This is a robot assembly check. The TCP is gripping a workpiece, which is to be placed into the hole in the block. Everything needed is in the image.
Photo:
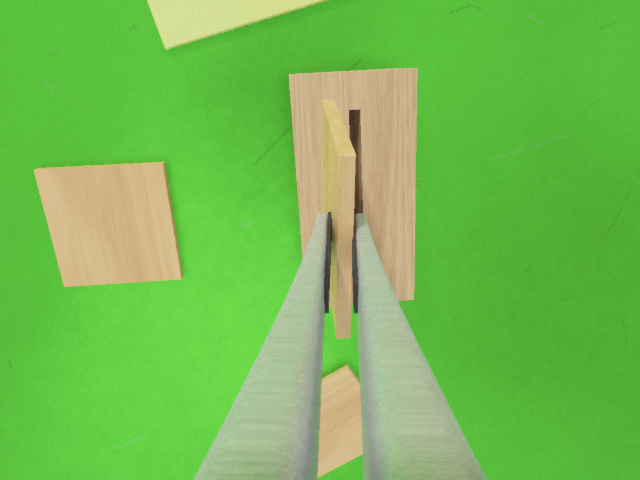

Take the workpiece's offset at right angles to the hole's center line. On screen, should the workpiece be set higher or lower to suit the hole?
lower
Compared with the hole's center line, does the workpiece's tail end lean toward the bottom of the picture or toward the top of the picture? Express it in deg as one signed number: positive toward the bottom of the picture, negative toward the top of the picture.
9.6
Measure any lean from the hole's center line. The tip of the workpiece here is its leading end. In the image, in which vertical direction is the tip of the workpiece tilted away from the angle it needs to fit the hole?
Up
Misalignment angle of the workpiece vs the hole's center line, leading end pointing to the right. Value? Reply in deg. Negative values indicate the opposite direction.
-0.7
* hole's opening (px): (356, 181)
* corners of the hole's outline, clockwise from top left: (348, 109), (360, 109), (363, 246), (353, 247)
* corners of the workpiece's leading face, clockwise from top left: (321, 99), (334, 99), (333, 244), (322, 244)
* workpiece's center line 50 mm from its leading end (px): (341, 240)
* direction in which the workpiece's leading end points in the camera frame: [-0.08, -0.50, 0.86]
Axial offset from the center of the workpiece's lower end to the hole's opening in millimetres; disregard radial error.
Hard to tell when looking along the axis: about 2 to 24 mm. A side view would settle it.
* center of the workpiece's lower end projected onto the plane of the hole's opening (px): (324, 168)
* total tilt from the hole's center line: 9.6°
